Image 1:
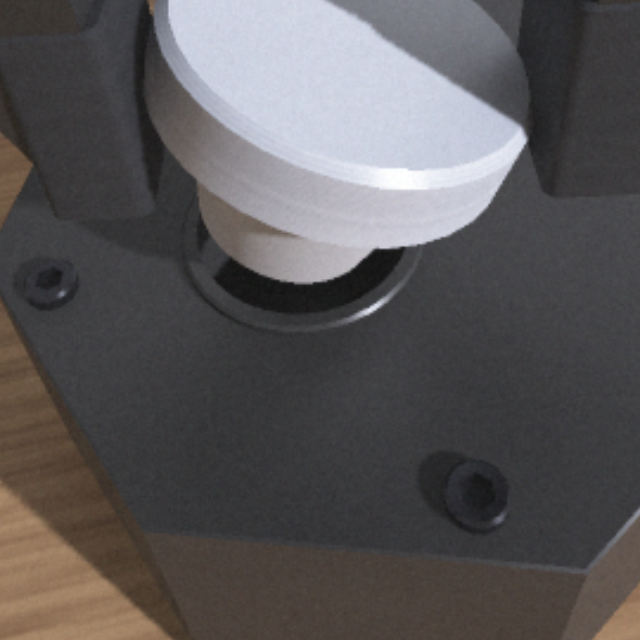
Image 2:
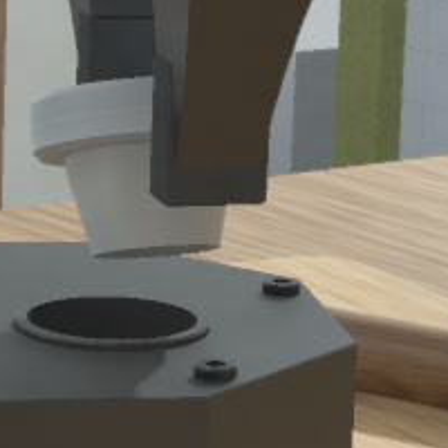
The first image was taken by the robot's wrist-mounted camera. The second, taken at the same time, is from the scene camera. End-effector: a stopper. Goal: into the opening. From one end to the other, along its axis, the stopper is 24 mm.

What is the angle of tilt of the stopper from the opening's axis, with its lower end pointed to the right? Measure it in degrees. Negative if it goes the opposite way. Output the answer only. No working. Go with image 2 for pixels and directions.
6
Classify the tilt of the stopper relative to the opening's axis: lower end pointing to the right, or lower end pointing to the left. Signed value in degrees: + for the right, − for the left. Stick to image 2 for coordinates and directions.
6
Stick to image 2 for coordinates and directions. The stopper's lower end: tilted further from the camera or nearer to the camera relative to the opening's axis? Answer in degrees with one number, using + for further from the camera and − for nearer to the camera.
-18
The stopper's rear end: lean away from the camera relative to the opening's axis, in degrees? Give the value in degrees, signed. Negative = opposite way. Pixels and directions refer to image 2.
18
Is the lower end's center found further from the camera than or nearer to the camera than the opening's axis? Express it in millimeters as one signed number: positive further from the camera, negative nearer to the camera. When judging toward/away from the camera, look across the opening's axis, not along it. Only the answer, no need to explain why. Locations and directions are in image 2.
0.9
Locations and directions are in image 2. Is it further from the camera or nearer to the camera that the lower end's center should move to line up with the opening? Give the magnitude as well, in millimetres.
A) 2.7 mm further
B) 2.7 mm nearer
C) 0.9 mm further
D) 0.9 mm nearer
D
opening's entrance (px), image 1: (302, 221)
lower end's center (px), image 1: (287, 207)
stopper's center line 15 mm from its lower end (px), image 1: (327, 103)
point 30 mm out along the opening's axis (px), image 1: (280, 18)
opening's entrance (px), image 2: (112, 317)
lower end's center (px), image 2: (157, 251)
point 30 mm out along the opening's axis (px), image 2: (118, 117)
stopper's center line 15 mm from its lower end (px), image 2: (149, 151)
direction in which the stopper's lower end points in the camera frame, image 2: [0.08, 0.99, -0.13]
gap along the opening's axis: 9.9 mm
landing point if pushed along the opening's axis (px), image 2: (154, 317)
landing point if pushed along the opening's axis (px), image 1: (295, 265)
